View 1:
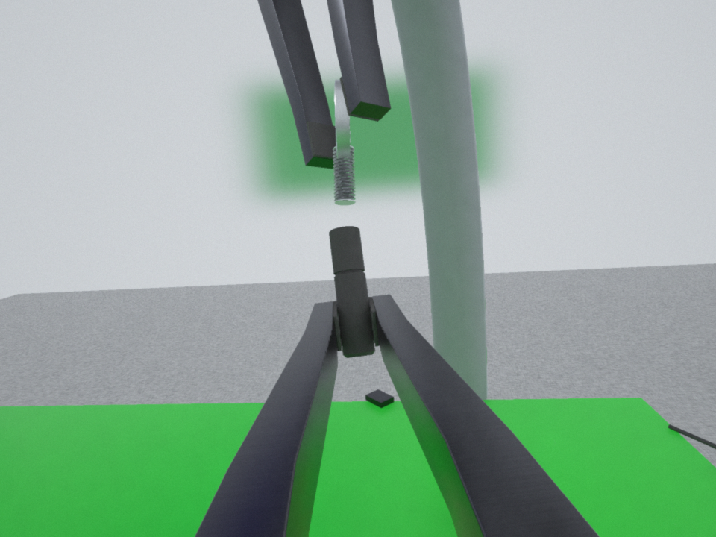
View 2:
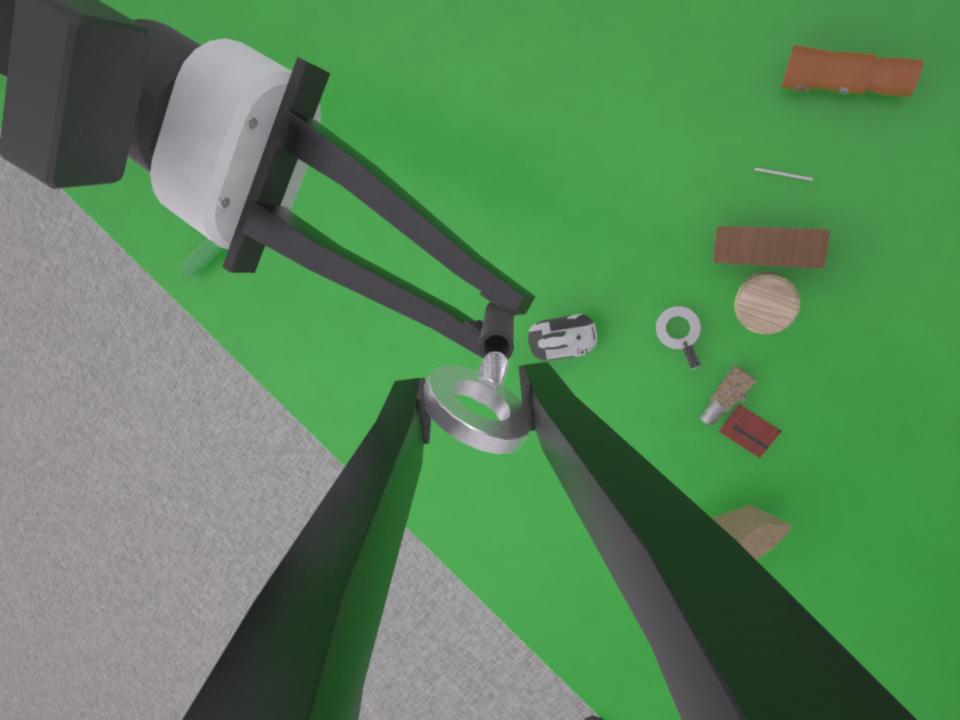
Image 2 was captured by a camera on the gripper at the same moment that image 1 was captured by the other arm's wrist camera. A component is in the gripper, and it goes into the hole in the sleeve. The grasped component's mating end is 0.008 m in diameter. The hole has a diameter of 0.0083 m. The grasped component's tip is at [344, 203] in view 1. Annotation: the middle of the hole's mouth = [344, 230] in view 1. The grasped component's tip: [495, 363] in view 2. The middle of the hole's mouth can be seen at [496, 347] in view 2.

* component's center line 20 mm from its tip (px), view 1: [343, 149]
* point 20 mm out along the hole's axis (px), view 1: [337, 177]
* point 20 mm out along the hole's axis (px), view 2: [494, 368]
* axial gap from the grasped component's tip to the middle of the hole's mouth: 10.3 mm
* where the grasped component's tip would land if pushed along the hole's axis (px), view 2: [496, 352]
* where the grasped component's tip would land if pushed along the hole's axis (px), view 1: [348, 230]
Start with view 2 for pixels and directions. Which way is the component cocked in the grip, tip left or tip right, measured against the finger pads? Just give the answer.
right
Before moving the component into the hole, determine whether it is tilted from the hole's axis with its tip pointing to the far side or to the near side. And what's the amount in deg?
near side, 3.2 degrees
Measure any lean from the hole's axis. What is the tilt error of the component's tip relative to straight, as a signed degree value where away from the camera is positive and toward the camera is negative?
-3.2°
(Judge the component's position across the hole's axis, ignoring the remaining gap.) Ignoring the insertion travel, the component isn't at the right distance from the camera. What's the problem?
It's too far from the camera.
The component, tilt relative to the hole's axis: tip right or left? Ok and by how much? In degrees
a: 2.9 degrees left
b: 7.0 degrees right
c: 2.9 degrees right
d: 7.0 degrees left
b
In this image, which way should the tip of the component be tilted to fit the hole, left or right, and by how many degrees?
Left, 7.0 degrees
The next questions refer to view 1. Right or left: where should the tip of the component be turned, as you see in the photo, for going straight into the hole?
right
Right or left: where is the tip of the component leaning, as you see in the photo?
left
